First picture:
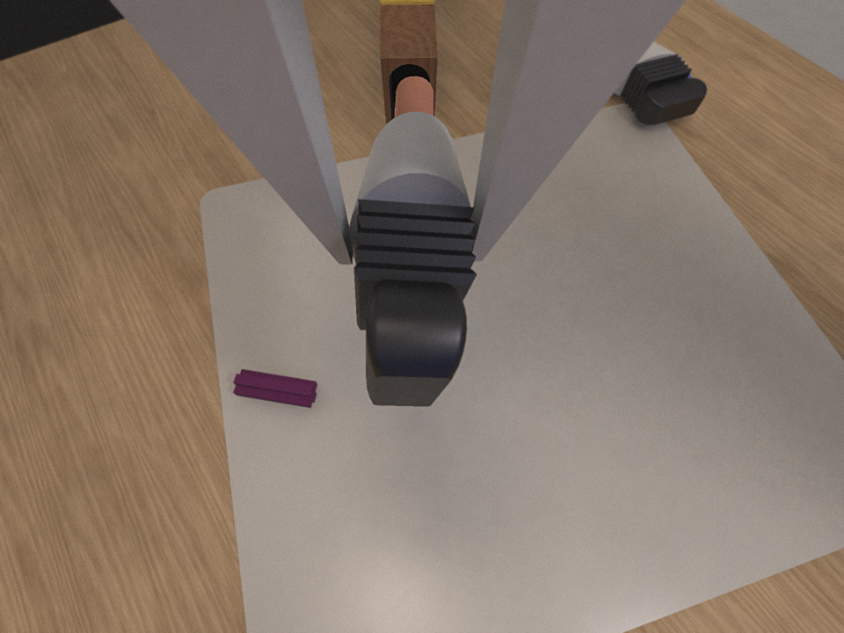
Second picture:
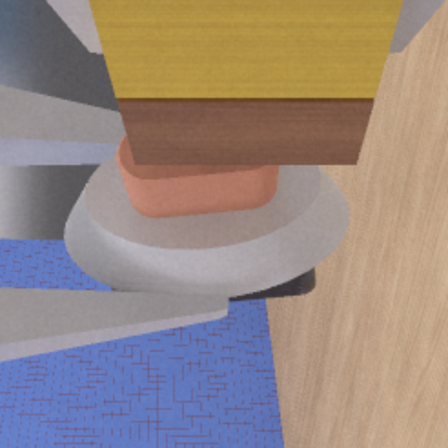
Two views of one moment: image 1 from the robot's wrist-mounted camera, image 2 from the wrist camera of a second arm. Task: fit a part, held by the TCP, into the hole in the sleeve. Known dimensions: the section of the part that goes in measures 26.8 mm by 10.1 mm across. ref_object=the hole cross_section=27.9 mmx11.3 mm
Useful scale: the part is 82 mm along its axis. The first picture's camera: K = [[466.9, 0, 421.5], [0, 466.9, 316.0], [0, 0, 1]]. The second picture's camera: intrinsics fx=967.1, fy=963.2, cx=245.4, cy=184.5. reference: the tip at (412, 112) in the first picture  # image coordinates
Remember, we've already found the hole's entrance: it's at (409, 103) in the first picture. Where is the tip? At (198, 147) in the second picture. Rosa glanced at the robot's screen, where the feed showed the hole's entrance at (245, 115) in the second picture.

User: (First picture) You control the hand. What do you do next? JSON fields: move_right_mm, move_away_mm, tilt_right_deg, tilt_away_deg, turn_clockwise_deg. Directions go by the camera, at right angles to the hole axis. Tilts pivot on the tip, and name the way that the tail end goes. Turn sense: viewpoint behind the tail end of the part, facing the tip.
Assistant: {"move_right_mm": -0.6, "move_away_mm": 7.6, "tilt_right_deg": 2, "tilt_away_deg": 0, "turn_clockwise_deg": -6}
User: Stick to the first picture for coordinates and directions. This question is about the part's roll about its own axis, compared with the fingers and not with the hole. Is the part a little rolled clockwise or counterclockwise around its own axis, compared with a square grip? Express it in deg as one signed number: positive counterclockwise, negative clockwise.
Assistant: -6
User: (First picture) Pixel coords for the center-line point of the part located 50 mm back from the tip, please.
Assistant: (409, 268)
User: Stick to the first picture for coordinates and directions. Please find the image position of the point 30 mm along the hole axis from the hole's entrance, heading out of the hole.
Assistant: (412, 184)
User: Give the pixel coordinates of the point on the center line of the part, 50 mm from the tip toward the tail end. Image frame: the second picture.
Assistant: (208, 233)
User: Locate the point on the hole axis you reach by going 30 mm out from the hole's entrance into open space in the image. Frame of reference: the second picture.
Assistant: (245, 186)
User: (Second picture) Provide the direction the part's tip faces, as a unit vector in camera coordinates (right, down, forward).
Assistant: [0.00, -0.32, -0.95]
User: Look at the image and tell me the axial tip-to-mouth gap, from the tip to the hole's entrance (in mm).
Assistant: 10.8 mm
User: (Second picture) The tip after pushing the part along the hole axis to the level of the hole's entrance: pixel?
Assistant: (195, 118)
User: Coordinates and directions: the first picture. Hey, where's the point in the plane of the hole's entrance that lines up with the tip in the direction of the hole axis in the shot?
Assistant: (411, 83)
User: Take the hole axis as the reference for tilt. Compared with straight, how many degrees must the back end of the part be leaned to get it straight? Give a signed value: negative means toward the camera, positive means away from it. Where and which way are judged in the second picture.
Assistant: -2°
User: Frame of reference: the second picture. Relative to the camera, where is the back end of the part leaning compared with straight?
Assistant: Away from the camera
